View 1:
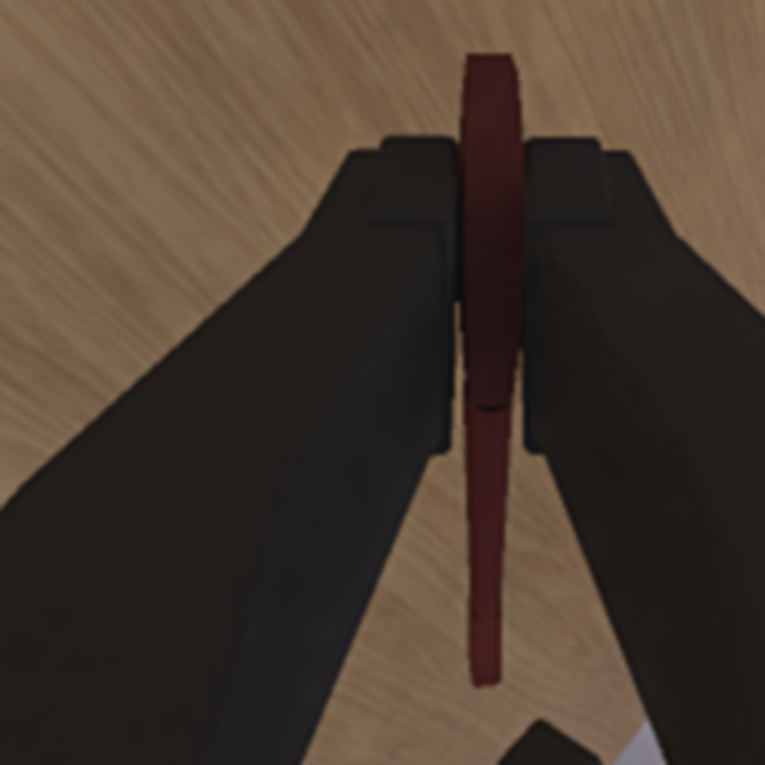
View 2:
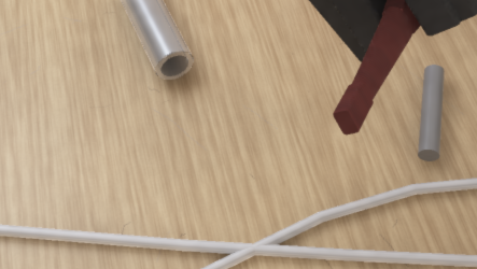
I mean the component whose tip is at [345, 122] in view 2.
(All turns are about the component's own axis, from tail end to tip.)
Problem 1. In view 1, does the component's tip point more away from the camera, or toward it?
Away
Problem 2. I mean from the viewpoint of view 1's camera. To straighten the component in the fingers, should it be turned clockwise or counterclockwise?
Clockwise
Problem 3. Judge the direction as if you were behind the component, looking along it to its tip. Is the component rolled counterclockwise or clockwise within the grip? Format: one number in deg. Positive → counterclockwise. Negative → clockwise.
7
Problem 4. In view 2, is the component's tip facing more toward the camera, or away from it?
Toward
